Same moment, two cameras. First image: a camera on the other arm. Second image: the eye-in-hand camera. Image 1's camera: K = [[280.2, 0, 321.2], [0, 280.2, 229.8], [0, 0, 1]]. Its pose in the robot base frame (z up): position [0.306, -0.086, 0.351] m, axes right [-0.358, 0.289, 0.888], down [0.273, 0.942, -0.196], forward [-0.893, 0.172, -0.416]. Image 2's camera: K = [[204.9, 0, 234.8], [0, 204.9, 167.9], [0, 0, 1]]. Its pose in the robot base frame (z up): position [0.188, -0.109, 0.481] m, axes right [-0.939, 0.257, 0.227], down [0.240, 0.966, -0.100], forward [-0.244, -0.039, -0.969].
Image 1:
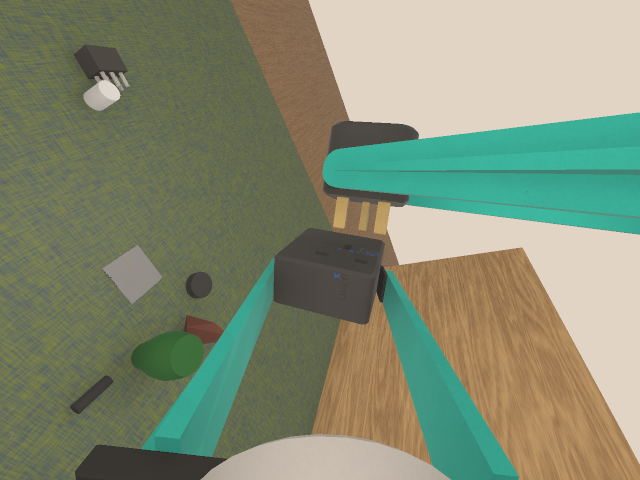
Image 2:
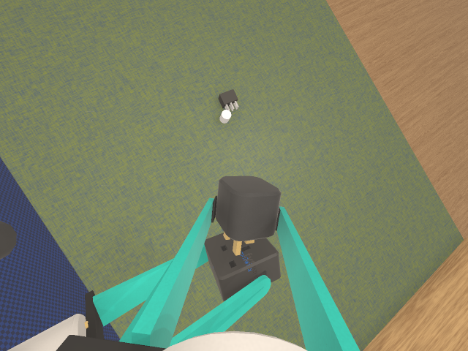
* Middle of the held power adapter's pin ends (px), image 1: (361, 230)
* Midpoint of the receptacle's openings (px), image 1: (344, 251)
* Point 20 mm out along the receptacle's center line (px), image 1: (348, 218)
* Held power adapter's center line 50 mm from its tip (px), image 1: (373, 142)
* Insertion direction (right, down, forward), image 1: [-0.08, 0.94, 0.32]
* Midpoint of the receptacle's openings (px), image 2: (237, 251)
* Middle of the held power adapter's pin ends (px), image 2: (241, 243)
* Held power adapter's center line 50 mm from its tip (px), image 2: (248, 188)
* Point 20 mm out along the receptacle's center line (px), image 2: (234, 233)
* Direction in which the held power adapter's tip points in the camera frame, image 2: [-0.11, 0.97, 0.22]
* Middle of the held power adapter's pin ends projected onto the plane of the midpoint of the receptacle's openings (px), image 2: (243, 255)
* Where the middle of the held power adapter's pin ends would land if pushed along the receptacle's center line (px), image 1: (358, 251)
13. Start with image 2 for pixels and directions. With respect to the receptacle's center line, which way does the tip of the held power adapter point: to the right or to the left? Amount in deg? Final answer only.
Left, 15.3 degrees
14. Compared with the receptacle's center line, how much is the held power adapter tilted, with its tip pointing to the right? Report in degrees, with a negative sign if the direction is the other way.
-15.3
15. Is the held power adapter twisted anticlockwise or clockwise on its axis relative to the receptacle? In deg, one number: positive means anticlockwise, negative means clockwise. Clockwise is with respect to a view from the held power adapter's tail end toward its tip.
1.1
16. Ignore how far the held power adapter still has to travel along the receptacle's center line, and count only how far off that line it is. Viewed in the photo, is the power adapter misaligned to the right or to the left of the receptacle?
Right
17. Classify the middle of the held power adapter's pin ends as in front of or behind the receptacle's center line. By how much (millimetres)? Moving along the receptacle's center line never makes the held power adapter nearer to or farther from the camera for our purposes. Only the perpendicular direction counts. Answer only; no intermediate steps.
In front, 6.5 mm
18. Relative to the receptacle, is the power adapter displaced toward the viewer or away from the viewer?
Toward the viewer
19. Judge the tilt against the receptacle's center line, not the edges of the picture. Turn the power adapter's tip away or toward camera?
away
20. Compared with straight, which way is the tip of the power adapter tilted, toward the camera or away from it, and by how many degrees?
Toward the camera, 5.9°
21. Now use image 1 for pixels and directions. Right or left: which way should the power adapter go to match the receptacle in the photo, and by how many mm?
Left, 7.8 mm
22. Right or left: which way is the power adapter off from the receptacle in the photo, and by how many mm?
Right, 7.8 mm
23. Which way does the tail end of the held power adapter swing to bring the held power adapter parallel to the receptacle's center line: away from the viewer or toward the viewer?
Toward
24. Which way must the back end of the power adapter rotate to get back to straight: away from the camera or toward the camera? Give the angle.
Toward the camera, 16.3°
